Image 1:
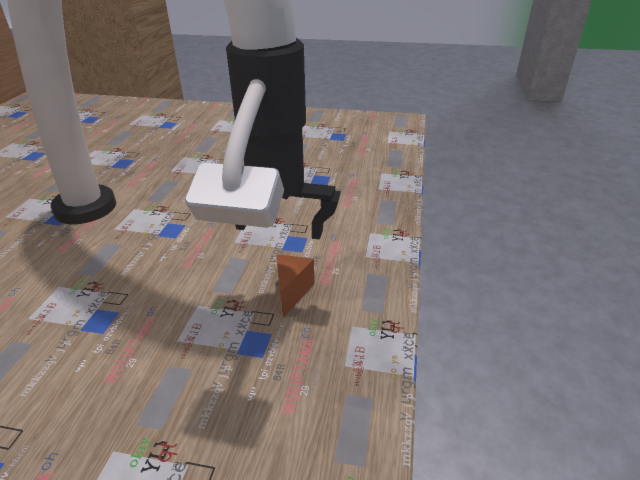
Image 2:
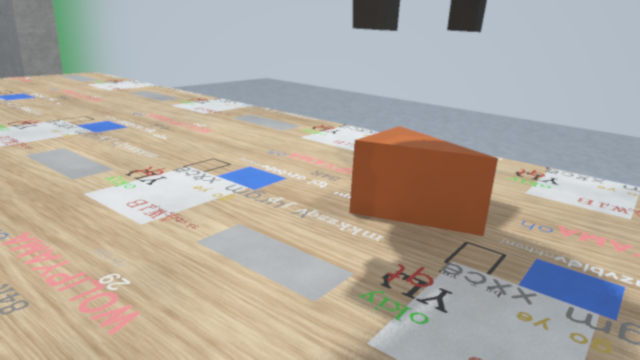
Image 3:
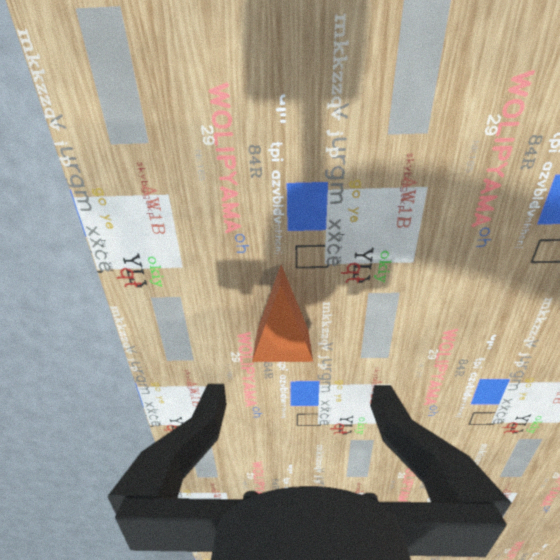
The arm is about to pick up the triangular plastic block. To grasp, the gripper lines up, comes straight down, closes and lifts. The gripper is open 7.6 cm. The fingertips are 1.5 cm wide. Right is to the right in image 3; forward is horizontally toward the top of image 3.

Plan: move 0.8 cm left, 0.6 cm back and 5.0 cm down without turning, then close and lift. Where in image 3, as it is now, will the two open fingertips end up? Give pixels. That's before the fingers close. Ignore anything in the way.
(230, 343) and (337, 344)

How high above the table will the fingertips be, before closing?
4.4 cm

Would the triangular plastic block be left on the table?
Yes.

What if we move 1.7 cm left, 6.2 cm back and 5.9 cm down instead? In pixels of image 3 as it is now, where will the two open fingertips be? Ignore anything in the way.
(225, 392) and (317, 393)

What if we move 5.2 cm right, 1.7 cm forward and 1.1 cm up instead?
(332, 387) and (501, 388)

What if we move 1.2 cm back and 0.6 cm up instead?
(225, 420) and (371, 422)

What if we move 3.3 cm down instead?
(236, 353) and (355, 354)
